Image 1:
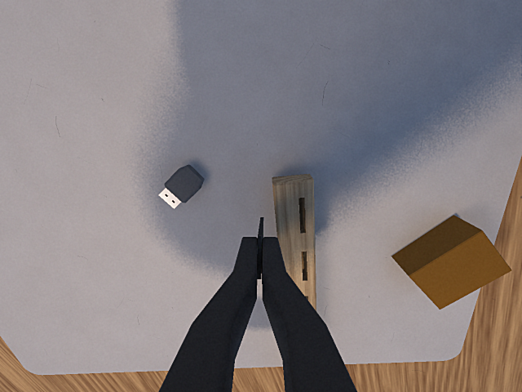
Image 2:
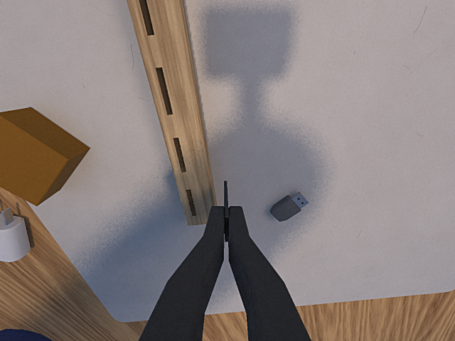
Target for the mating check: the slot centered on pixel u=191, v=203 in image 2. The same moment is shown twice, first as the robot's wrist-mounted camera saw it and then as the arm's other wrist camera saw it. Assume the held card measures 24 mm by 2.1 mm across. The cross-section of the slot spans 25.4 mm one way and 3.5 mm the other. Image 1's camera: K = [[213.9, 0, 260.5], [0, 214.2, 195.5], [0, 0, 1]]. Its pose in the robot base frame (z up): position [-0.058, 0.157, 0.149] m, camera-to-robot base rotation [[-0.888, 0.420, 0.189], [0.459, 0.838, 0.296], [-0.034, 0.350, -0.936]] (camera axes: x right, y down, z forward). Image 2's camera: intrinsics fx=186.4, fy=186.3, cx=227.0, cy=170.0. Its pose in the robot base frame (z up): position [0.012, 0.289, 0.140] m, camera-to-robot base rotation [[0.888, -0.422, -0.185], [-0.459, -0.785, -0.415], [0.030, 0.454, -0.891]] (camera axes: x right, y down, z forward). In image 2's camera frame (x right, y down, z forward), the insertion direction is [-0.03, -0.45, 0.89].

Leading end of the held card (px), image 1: [261, 234]
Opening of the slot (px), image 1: [302, 216]
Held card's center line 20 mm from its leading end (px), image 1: [260, 248]
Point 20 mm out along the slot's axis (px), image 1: [307, 231]
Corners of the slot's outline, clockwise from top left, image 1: [298, 198], [304, 197], [305, 232], [300, 233]
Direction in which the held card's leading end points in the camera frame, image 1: [0.04, -0.19, 0.98]
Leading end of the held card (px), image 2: [225, 193]
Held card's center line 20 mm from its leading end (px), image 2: [226, 214]
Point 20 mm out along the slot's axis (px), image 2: [187, 221]
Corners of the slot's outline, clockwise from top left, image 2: [185, 190], [190, 189], [196, 215], [192, 216]
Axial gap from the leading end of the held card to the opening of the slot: 4.4 mm
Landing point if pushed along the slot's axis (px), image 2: [225, 189]
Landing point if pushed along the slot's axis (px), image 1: [262, 231]

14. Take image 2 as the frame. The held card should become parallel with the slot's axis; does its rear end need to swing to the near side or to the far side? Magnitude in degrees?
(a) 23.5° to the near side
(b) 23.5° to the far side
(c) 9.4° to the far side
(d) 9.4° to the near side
d

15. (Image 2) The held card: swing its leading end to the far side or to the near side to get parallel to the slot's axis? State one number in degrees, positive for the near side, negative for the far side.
-9.4

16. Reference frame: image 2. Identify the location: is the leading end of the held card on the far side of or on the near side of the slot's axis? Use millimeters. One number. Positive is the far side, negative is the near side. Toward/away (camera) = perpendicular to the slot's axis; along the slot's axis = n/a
-15.5

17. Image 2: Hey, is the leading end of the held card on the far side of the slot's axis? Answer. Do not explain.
No

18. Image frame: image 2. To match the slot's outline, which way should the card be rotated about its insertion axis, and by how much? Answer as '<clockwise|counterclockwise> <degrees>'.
counterclockwise 6.6

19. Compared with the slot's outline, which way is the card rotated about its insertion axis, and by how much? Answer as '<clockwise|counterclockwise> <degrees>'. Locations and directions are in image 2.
clockwise 6.6

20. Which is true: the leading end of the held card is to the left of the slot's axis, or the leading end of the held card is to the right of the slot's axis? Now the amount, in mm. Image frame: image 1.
27.7 mm left
